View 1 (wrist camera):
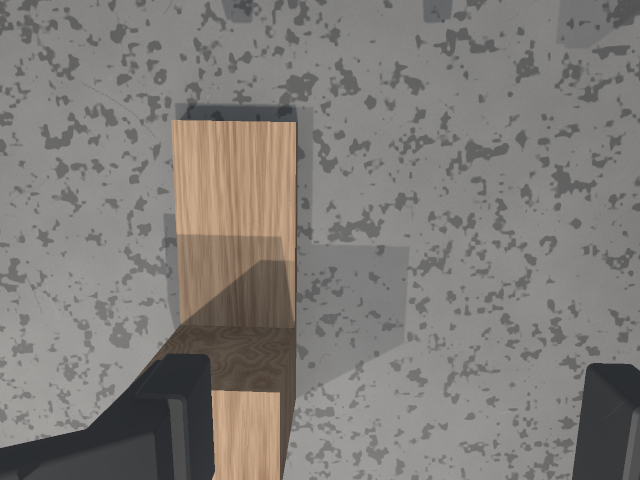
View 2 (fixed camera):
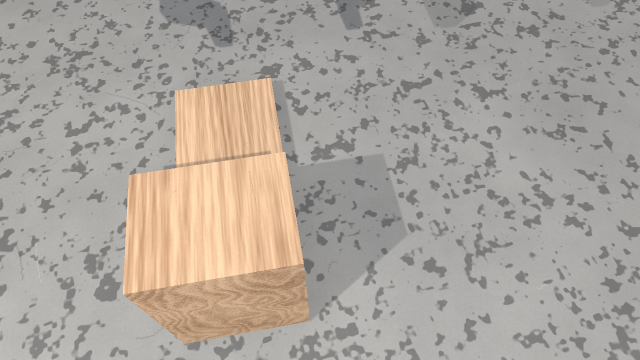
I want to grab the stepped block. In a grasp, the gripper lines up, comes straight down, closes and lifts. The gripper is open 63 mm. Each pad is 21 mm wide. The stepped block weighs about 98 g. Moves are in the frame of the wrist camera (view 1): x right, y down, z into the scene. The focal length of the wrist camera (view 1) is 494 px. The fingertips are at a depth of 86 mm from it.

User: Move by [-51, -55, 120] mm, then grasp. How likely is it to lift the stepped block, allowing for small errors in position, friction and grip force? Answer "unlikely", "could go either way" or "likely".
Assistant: likely

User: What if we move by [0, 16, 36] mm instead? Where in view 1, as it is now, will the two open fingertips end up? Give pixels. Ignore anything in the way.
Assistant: [244, 427] and [500, 435]

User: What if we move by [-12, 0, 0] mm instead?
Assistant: [142, 415] and [504, 425]

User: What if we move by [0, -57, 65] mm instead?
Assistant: [258, 155] and [465, 157]

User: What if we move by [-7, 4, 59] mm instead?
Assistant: [231, 359] and [446, 364]
